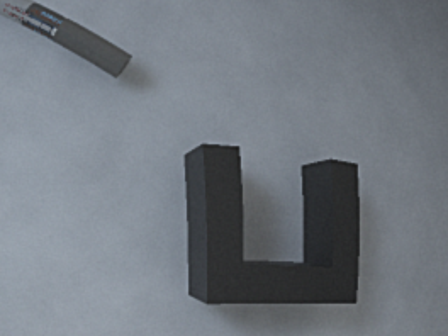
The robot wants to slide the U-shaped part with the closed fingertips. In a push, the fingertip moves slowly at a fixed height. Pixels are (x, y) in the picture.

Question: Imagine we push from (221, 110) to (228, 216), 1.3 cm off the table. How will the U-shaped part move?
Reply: It slides, and turns counterclockwise by about 20° (seen from above).
